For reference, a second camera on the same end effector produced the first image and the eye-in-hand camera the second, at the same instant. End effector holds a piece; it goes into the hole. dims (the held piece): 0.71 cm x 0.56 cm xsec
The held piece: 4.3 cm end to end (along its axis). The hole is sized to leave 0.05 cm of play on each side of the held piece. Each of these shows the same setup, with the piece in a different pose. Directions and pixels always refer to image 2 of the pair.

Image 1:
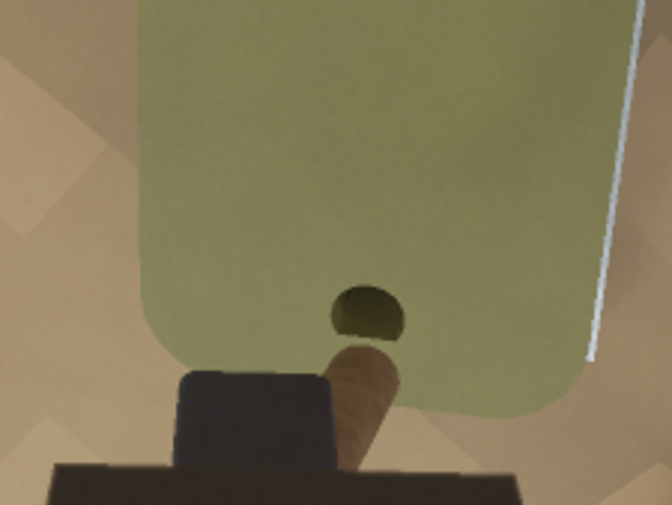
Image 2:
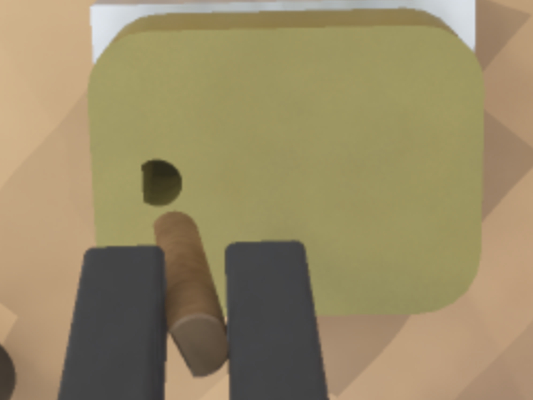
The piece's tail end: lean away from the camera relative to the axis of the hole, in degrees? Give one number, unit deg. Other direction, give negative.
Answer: -8
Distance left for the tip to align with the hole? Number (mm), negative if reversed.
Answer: 4.6
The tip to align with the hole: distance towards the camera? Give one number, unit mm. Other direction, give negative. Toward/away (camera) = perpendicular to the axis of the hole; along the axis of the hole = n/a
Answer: 0.6
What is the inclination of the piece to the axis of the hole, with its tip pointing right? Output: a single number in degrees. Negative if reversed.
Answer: -7
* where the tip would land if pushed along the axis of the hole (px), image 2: (183, 194)

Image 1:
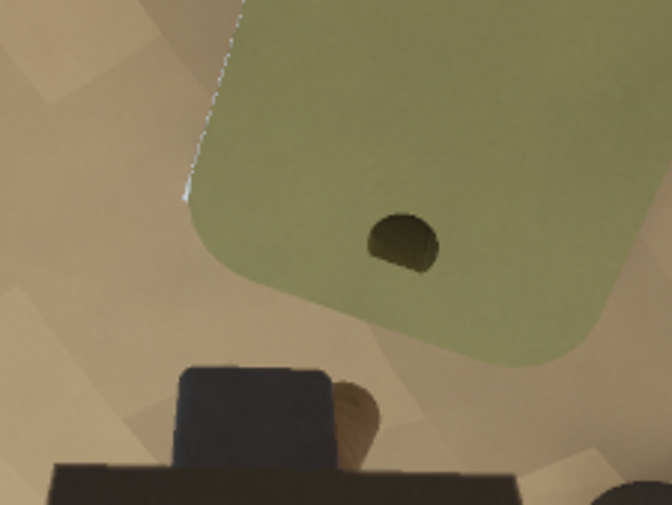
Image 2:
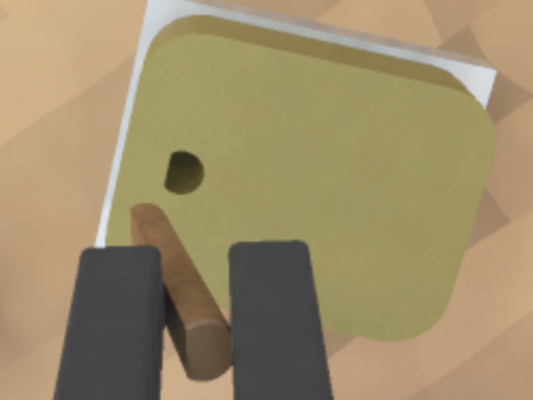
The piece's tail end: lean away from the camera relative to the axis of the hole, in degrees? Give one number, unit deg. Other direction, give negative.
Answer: -6
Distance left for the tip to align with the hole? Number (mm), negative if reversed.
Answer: -4.7
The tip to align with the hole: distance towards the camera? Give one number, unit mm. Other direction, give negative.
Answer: -1.8
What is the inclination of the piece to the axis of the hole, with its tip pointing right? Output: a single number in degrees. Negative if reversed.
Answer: -12
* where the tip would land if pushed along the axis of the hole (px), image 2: (155, 159)

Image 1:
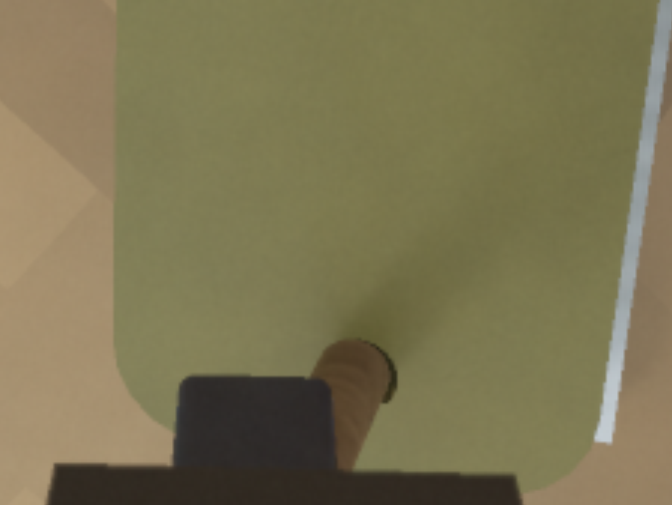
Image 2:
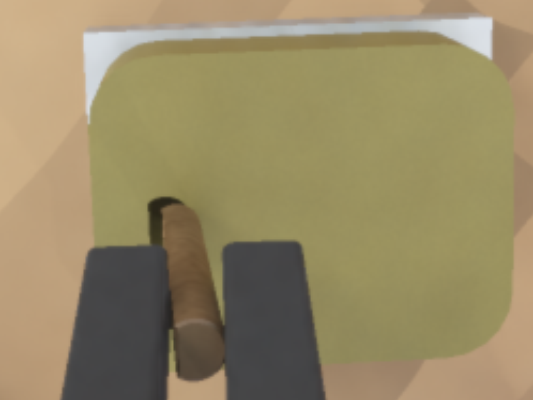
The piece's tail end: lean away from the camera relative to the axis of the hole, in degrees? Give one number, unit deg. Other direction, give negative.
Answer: 0
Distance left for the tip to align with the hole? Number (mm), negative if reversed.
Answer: 1.6
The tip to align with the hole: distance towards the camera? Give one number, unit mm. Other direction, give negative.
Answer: -0.1
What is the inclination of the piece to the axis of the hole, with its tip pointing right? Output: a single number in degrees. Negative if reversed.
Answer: -3
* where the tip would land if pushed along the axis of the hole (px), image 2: (176, 222)
